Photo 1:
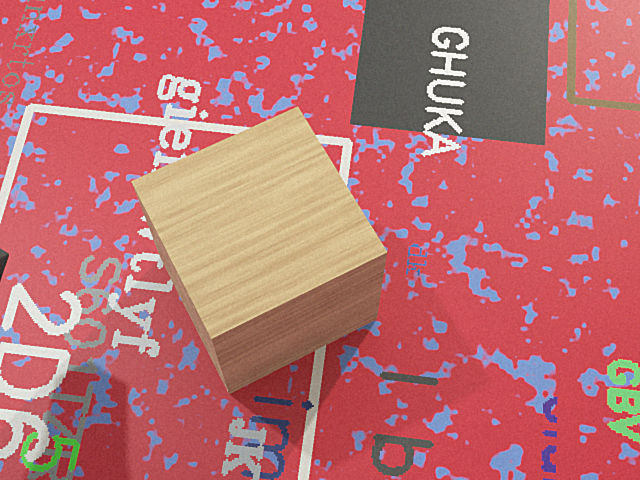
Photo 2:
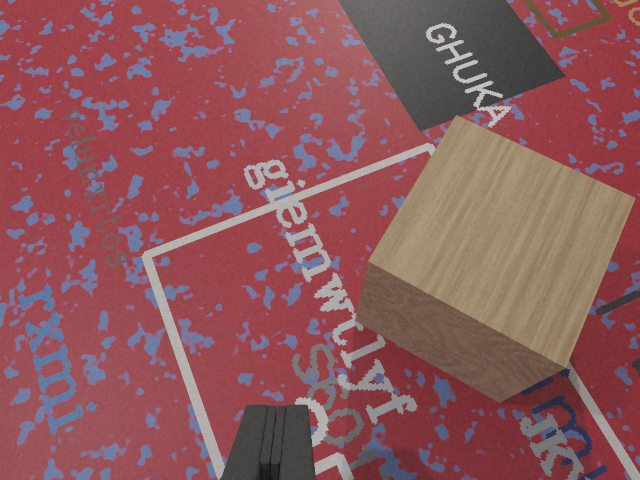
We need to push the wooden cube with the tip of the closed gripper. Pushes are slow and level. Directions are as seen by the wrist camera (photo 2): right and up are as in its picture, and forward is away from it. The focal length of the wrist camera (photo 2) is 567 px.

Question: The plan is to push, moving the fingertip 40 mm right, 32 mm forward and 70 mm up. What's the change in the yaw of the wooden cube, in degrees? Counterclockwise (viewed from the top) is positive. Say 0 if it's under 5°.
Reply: -43

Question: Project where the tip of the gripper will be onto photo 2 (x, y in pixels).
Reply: (411, 174)

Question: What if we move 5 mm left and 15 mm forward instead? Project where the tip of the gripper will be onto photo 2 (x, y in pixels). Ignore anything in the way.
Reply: (263, 413)

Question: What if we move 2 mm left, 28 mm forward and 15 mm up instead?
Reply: (278, 351)

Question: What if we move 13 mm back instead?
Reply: (273, 449)

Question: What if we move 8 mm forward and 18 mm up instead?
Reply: (279, 355)
